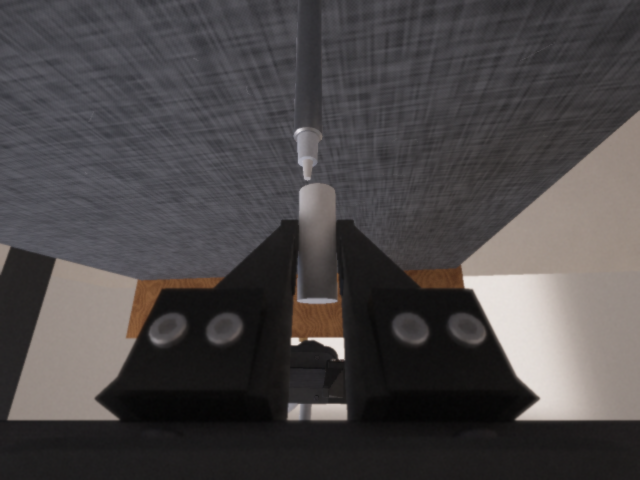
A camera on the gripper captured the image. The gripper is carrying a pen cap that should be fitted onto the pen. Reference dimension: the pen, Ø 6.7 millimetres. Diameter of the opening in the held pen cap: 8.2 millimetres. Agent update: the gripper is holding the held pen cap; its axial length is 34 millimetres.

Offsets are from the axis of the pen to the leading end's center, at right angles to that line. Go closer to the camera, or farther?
Closer.
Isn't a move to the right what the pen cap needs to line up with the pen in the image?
No
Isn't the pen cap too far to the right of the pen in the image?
Yes
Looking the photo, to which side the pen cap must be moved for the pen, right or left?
Left
